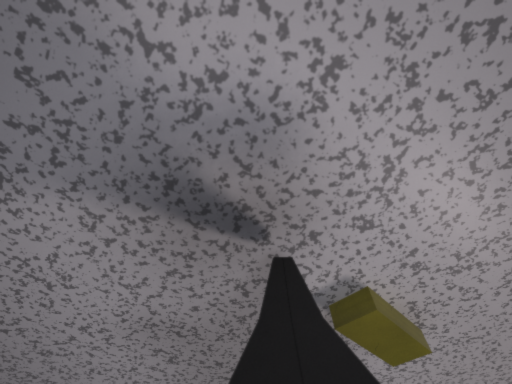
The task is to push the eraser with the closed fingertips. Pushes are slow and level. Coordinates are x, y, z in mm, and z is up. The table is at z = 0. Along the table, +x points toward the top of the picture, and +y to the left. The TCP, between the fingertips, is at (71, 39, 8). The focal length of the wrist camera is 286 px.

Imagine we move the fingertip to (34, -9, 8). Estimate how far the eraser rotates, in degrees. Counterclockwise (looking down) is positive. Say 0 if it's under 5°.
-13
